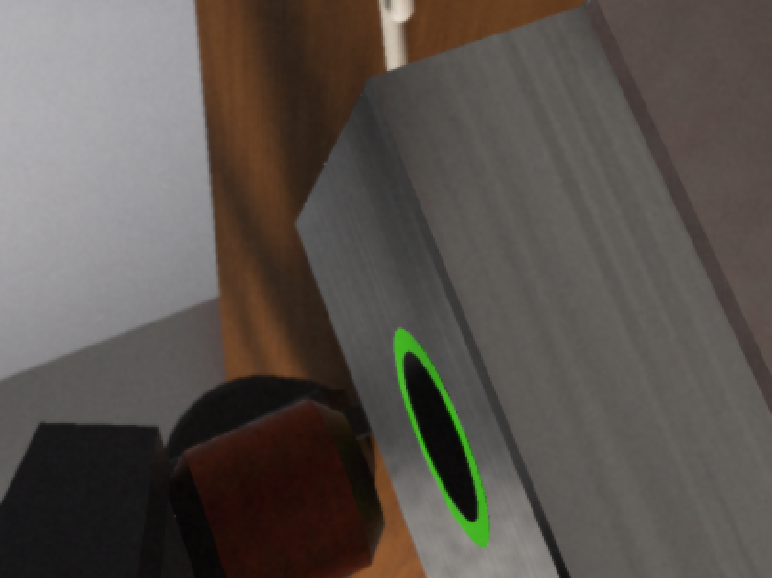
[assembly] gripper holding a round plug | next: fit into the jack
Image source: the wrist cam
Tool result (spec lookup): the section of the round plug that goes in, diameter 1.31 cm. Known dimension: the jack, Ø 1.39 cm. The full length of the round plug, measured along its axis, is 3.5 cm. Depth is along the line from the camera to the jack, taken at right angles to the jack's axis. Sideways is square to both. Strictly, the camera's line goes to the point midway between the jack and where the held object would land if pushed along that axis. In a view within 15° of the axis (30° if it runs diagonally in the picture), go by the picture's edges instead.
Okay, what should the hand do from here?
It's lined up and straight, so guide it straight in.
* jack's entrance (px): (439, 435)
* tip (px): (361, 470)
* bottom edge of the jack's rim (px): (473, 522)
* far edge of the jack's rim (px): (424, 442)
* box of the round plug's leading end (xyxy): [338, 413, 384, 529]
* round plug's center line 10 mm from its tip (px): (237, 526)
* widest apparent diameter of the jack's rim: 183 px
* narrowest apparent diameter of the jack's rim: 36 px
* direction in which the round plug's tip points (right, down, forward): [0.90, -0.29, 0.32]
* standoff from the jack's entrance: 6.7 mm
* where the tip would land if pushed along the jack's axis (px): (439, 435)
